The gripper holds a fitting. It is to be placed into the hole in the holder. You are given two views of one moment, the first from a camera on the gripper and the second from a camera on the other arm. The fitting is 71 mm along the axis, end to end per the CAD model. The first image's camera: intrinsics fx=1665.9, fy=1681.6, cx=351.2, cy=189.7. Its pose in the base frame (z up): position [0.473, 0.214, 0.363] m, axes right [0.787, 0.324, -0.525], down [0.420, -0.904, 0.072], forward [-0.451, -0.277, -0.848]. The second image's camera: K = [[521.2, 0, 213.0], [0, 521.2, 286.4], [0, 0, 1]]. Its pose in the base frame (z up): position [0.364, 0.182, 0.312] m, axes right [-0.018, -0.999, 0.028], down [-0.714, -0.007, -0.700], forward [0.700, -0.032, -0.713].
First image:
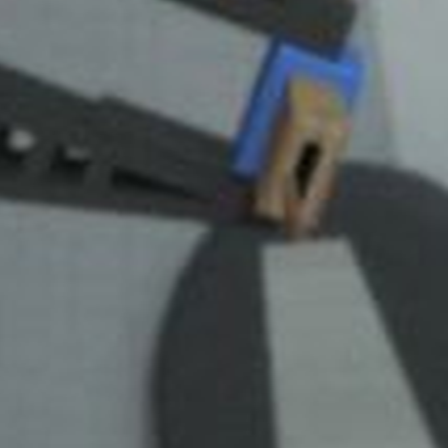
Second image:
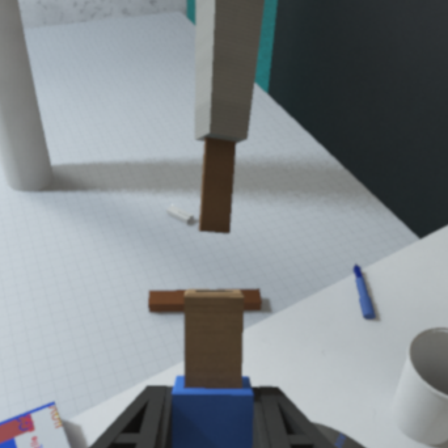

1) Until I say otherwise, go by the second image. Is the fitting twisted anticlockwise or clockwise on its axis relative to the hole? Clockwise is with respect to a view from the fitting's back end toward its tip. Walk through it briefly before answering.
Across its tip, its midline runs from (199, 231) to (229, 233)
Matched to the hole, that would run from (197, 231) to (230, 233)
So it's rolled about 23° anticlockwise
So: Anticlockwise

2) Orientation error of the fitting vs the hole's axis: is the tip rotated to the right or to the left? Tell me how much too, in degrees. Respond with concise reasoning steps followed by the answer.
Tip at (214, 232)
20 mm back along its center line: (224, 81)
If it were straight, that would be at (216, 76)
The difference has a component of 8.2 px to the right
At about 7.65 px/mm, that's 8.2 / 7.65 = 1.1 mm
Its back end leans asin(1.1 / 20) = 3° that way, so its tip points to the left
So: 3° left

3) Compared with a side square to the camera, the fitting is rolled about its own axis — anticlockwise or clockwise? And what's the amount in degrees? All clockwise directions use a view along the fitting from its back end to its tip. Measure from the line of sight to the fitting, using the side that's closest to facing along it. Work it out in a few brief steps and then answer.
Across its tip, its midline runs from (199, 231) to (229, 233)
Square to the camera, that would run from (197, 231) to (230, 233)
So it's rolled about 24° anticlockwise
So: 24° anticlockwise

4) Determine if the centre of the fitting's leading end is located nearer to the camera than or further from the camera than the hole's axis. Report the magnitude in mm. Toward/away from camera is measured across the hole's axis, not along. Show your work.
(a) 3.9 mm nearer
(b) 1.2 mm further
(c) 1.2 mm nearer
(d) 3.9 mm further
The second image: tip at (214, 232), hole at (213, 291)
The first image: tip at (289, 203), hole at (302, 174)
Let g be the gap along the axis, d the offset away from the second image's camera, and s the offset to the right in the second image
s ≈ 0.0 mm
In the second image it looks 7.9 mm out along the axis: 0.99 g + 0.16 d = 7.9
In the first image it looks -1.1 mm across the axis (right is positive): 0.91 d - 0.41 s = -1.1
Solving: g = 8.2 mm, d = -1.2 mm
So: c

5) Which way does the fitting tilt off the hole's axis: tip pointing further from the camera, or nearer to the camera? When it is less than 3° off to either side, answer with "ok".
Nearer

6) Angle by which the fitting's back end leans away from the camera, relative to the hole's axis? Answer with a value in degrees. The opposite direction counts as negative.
6

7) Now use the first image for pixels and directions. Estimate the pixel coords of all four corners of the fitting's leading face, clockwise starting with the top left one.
(281, 174), (292, 173), (296, 232), (285, 233)

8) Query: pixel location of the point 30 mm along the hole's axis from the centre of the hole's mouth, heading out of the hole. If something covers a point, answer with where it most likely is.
(314, 333)

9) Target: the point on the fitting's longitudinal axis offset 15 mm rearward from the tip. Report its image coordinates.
(310, 301)

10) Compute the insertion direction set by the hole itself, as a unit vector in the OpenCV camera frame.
[-0.05, -0.31, 0.95]

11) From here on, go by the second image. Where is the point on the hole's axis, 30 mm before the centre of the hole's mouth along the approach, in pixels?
(216, 64)

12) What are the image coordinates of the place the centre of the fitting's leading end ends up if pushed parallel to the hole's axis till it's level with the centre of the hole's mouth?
(213, 292)

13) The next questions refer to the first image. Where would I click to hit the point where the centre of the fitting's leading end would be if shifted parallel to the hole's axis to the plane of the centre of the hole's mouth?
(287, 168)
